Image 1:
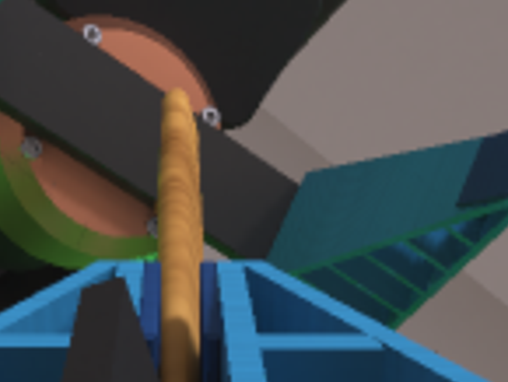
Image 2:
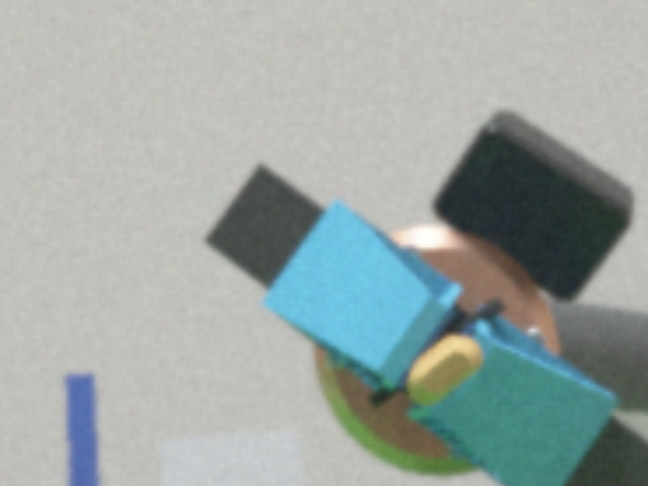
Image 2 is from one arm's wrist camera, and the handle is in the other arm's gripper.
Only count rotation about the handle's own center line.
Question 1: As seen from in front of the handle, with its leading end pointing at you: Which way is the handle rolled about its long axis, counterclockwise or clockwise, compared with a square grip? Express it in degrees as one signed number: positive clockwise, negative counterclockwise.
17
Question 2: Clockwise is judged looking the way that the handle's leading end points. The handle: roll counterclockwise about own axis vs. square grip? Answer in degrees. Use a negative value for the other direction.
17
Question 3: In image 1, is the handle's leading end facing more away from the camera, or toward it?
away
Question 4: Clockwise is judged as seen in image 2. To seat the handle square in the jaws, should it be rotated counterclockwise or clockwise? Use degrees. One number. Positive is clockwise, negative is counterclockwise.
-17
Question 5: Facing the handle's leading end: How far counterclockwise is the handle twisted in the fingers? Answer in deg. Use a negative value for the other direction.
-17
